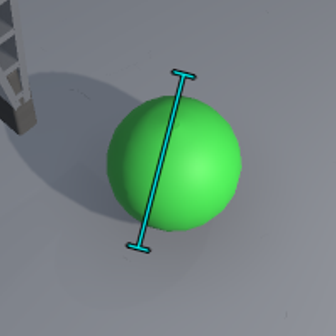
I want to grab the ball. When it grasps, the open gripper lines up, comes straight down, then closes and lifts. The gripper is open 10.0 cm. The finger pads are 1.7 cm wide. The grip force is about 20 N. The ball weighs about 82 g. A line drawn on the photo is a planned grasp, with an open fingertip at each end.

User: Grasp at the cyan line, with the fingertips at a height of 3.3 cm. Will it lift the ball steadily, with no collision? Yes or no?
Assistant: Yes
